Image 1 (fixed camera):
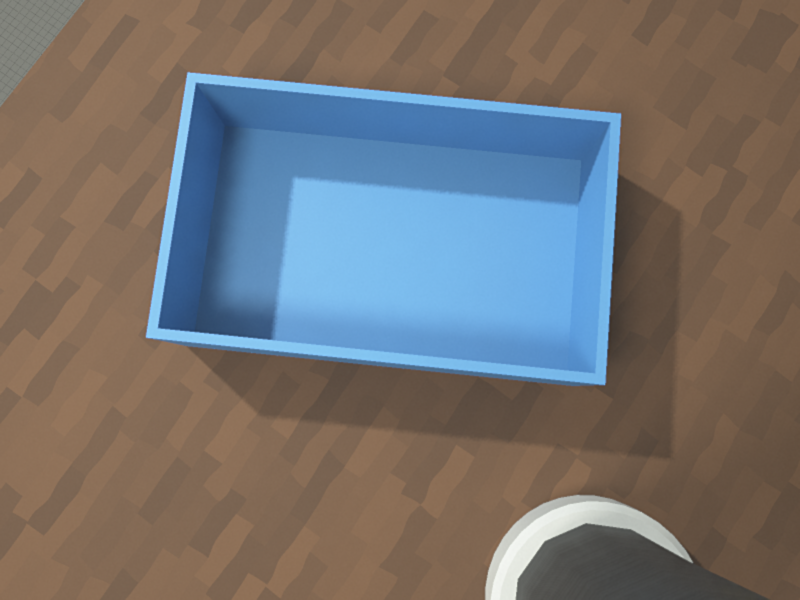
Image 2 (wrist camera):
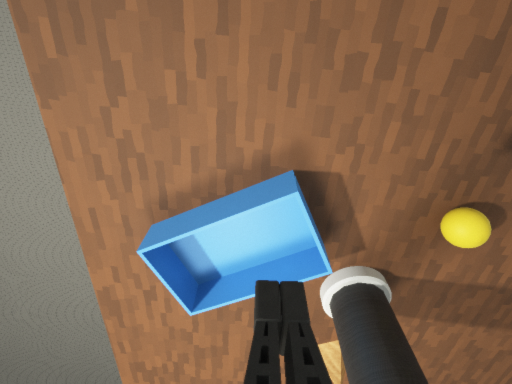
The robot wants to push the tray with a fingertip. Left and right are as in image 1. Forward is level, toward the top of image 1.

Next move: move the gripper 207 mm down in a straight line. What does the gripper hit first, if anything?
The table
